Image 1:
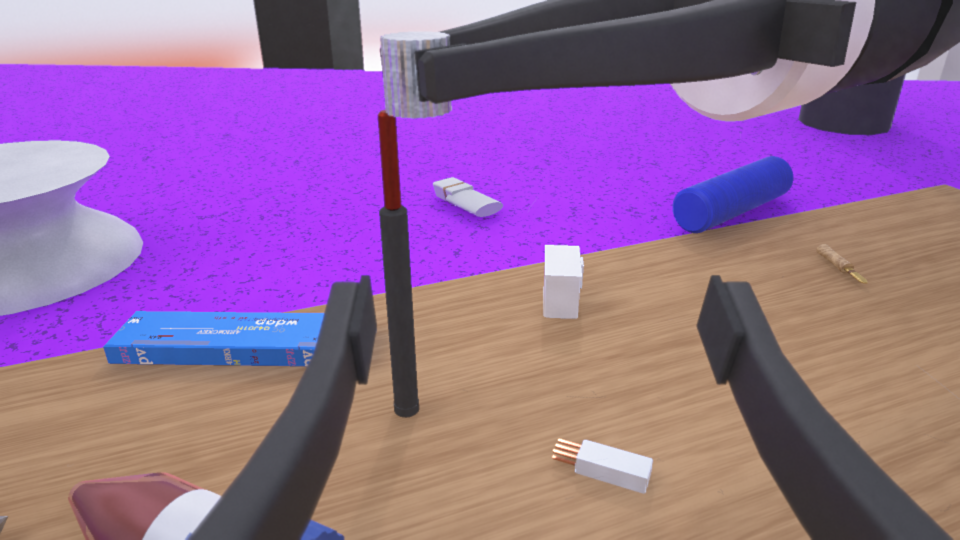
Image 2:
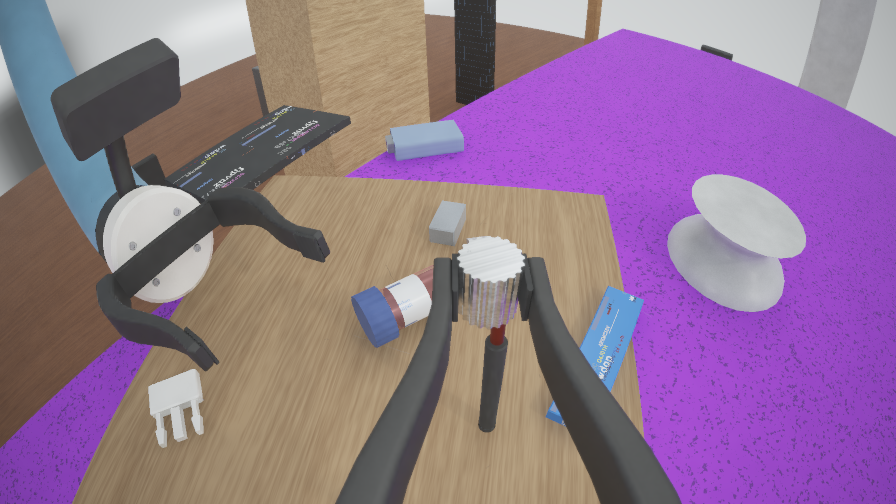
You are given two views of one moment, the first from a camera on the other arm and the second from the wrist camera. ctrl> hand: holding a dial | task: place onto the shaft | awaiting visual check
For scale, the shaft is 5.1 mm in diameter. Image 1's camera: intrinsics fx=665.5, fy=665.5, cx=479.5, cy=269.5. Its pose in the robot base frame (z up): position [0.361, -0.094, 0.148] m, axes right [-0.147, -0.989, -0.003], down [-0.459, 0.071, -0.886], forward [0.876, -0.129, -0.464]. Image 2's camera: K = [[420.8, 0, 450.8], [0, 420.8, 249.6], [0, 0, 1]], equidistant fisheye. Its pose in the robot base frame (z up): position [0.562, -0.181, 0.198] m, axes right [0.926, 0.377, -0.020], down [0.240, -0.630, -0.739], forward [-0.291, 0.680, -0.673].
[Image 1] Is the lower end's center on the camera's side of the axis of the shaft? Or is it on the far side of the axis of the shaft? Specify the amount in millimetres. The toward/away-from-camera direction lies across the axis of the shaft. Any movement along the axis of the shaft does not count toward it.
camera's side, 1.8 mm

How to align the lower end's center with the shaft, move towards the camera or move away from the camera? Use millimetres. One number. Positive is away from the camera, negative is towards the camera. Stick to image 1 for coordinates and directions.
+1.8

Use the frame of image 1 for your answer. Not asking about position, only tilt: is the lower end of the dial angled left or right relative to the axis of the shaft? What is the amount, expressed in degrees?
right, 0.4°

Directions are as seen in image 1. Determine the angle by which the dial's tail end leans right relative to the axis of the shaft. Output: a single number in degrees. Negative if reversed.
-0.4

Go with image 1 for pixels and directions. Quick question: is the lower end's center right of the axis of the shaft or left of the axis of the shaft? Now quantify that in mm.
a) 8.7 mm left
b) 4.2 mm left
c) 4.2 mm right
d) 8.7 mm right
d

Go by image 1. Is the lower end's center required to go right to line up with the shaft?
no
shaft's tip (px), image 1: x=386, y=110
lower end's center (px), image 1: x=418, y=110
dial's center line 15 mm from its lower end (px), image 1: x=415, y=52
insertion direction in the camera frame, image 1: [0.00, 0.89, 0.46]
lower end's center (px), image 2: x=486, y=305
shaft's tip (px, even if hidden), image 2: x=502, y=287
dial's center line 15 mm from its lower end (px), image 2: x=490, y=269
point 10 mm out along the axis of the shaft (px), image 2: x=504, y=264
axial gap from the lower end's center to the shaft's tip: 0.3 mm
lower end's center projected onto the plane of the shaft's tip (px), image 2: x=486, y=305
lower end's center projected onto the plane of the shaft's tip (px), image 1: x=418, y=111

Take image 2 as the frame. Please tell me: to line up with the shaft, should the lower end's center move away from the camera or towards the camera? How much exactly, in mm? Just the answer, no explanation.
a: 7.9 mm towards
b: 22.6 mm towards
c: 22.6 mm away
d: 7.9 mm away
d

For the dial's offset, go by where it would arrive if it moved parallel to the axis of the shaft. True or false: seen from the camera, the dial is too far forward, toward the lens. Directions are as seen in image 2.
True

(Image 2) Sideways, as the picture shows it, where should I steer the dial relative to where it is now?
Further right

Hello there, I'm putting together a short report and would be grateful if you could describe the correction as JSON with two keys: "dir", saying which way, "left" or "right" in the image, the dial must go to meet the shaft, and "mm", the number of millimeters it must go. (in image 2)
{"dir": "right", "mm": 4.2}
